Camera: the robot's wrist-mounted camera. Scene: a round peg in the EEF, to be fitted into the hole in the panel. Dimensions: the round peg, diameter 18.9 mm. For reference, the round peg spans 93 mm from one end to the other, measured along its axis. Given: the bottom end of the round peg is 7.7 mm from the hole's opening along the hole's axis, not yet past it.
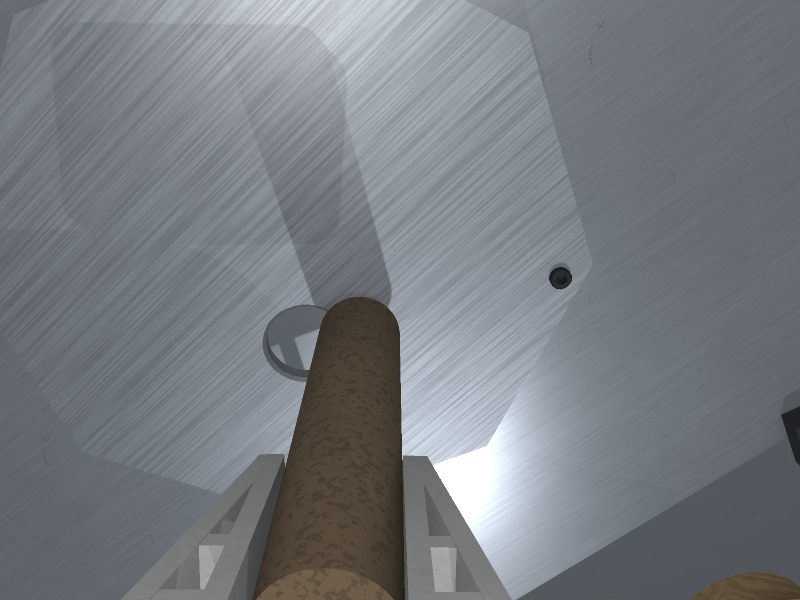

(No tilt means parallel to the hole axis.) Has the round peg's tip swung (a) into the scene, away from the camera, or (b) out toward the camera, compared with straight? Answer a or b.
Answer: a
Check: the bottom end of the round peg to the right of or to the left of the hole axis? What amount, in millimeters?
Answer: 12.8 mm right
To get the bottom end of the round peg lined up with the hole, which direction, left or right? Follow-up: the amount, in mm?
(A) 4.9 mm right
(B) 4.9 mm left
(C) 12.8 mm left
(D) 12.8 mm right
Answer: C
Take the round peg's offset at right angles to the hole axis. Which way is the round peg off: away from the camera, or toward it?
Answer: toward
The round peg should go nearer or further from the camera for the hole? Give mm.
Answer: Further, 6.5 mm.
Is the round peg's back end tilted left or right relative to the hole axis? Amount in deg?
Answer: 4 degrees left
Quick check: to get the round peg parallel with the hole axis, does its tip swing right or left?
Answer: Left
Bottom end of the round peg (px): (359, 334)
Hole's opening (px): (306, 344)
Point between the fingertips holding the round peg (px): (343, 475)
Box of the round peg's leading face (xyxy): [320, 297, 399, 370]
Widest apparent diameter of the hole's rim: 80 px
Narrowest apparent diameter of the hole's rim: 71 px
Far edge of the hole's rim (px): (306, 379)
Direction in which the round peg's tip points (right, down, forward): [-0.01, -0.34, 0.94]
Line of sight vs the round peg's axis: 23 degrees
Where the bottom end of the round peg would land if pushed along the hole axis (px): (358, 320)
